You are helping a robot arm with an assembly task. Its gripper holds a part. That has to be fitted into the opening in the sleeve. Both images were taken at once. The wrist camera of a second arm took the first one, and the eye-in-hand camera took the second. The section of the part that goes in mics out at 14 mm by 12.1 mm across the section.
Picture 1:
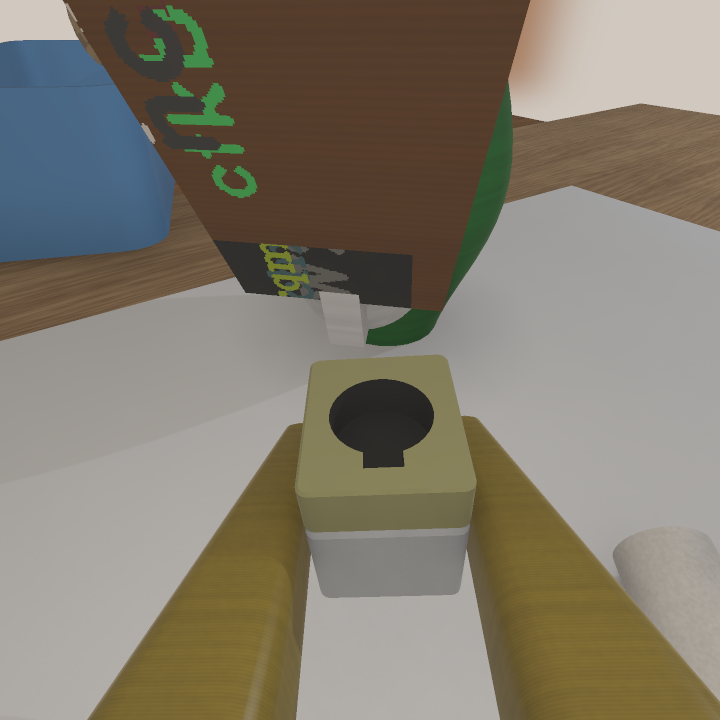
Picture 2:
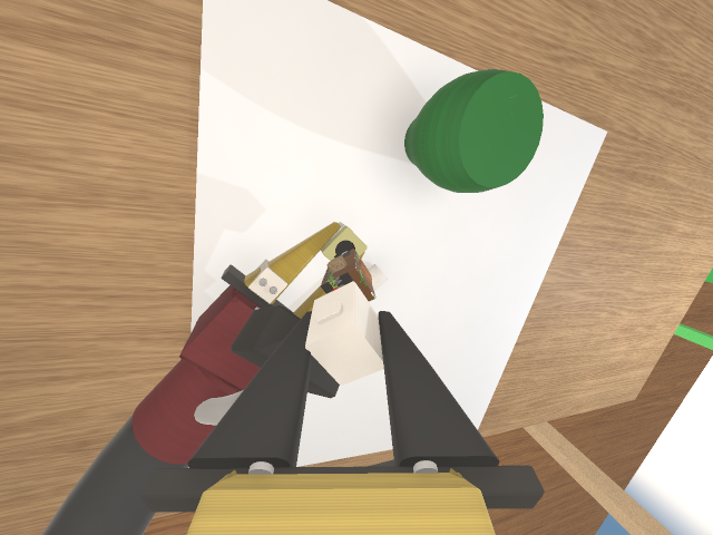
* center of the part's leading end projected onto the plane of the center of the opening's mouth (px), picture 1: (372, 425)
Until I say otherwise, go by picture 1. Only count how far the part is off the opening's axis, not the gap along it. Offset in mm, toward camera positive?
2.1 mm
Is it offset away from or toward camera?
Toward
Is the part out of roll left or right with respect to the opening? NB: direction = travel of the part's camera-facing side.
left
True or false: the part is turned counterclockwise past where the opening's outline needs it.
False
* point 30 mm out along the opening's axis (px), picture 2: (357, 262)
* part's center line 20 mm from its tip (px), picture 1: (343, 68)
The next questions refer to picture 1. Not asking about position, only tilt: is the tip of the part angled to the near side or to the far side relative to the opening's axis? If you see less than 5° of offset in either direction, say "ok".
far side
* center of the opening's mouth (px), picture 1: (381, 413)
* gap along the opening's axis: 20.6 mm
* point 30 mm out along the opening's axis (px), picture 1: (369, 179)
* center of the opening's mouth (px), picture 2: (345, 250)
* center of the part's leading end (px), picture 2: (349, 259)
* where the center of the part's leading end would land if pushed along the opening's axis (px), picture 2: (342, 251)
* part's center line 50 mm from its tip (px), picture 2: (348, 313)
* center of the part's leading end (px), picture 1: (363, 283)
